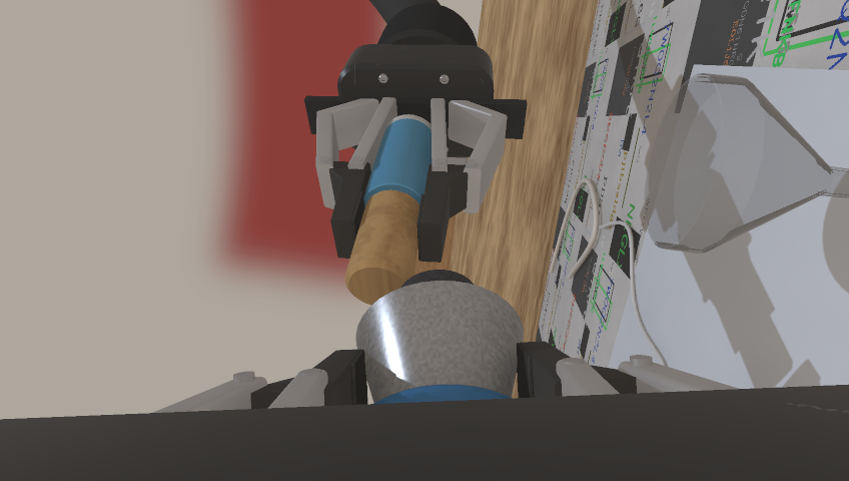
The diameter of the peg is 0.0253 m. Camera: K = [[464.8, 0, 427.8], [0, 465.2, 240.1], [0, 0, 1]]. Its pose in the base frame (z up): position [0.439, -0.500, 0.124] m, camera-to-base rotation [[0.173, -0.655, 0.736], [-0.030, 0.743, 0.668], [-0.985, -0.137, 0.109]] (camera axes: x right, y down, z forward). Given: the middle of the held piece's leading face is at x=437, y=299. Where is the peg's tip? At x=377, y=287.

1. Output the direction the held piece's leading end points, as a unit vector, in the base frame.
[0.98, 0.07, 0.19]

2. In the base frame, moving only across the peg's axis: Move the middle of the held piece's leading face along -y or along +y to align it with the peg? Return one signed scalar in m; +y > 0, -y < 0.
-0.0005

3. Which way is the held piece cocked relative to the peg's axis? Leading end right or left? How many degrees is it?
Left, 5 degrees

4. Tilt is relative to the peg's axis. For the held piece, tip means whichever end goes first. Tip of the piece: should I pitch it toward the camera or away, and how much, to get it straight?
Toward, 5°

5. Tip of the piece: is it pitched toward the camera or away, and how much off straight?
Away, 5°

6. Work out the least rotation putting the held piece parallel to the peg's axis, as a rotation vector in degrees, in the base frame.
[0, 5, -4]

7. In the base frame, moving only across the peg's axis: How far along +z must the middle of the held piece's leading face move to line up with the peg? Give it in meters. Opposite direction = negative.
0.0225

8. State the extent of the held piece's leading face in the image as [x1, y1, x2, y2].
[397, 268, 478, 326]

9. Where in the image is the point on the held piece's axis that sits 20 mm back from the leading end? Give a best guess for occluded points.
x=439, y=342

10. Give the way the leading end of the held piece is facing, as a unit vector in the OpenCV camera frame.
[-0.02, -0.61, 0.79]

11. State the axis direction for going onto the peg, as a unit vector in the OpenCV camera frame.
[0.08, -0.66, 0.74]

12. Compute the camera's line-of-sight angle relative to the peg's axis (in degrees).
49 degrees

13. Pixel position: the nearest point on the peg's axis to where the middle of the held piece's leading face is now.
x=376, y=293

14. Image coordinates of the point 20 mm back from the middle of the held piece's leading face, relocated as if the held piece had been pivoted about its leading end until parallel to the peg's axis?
x=433, y=345

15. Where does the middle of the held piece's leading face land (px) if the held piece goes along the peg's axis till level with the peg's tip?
x=438, y=293
